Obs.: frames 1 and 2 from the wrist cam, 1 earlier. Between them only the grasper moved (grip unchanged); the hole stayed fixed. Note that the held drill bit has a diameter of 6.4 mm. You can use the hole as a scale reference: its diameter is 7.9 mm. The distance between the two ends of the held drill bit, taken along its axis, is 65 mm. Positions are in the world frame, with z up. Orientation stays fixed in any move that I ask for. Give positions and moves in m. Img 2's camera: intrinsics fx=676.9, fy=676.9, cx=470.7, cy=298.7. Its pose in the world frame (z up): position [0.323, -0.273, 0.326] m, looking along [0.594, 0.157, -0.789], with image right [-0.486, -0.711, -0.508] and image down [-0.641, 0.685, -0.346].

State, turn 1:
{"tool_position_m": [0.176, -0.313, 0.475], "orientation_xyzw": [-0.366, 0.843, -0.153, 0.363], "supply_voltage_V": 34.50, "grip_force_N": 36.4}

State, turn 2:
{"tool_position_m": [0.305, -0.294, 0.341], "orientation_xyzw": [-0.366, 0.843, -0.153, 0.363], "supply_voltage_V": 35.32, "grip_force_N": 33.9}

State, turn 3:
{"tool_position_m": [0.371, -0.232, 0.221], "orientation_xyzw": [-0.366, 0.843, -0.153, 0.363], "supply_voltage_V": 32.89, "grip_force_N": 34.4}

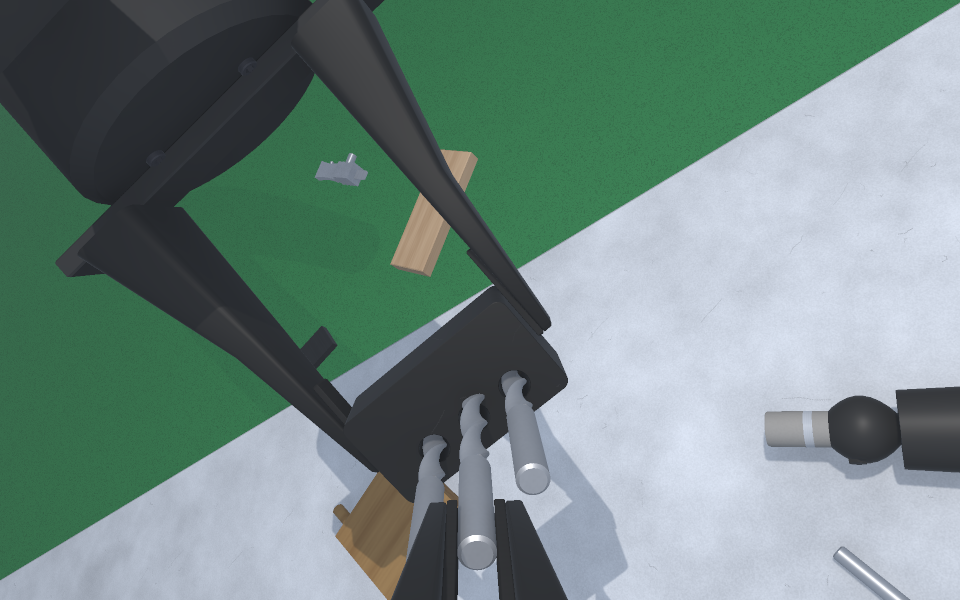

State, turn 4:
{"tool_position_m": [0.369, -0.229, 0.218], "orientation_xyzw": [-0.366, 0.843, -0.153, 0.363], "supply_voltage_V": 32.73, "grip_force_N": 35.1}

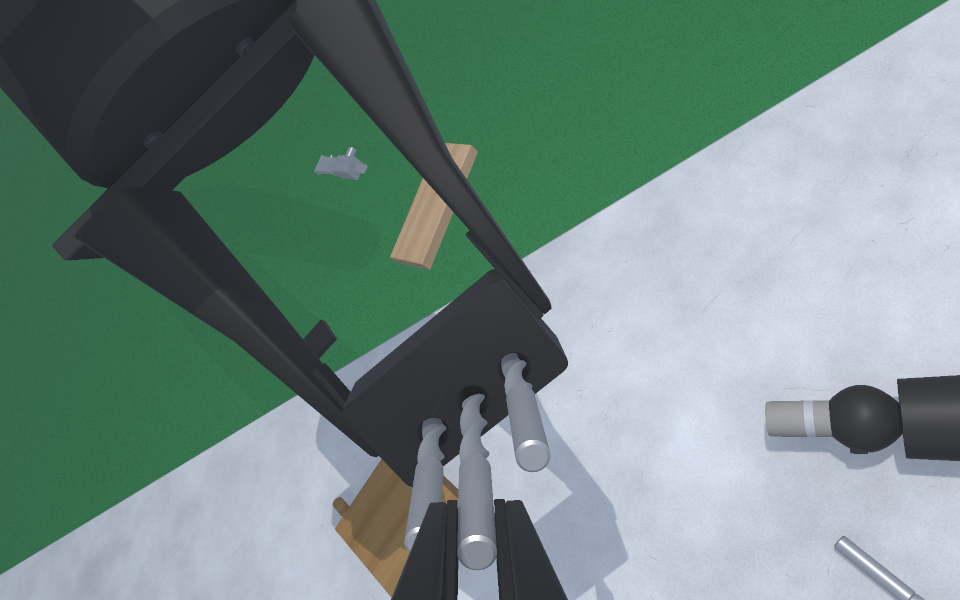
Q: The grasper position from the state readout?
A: [0.369, -0.229, 0.218]
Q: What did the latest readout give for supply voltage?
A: 32.73 V
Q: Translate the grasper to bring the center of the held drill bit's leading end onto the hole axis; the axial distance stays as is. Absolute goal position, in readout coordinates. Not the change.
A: [0.369, -0.229, 0.218]
